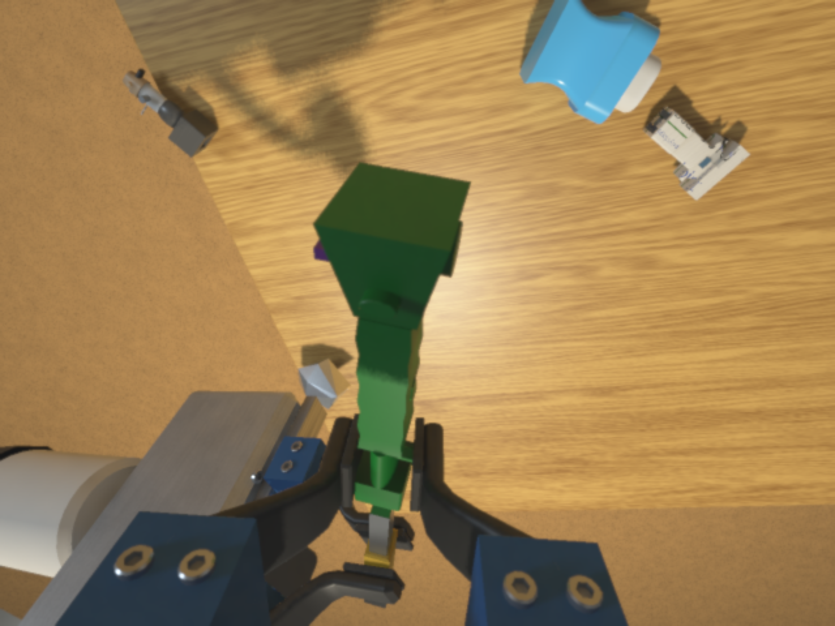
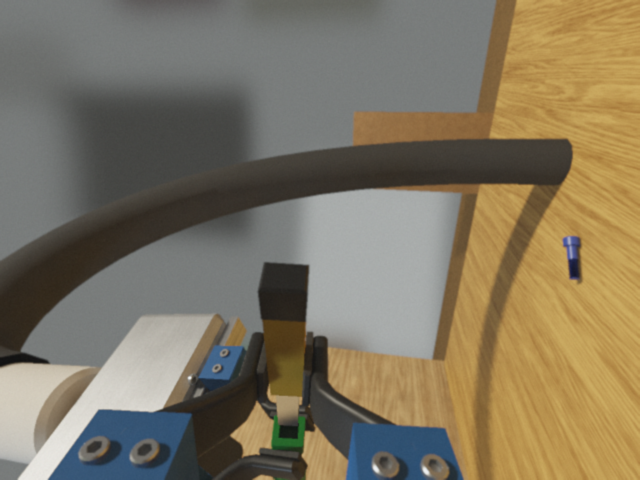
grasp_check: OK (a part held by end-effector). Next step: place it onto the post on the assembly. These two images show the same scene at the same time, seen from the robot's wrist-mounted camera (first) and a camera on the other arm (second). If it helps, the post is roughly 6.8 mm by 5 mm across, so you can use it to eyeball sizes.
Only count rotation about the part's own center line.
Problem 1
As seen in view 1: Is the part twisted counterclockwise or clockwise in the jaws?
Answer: Clockwise
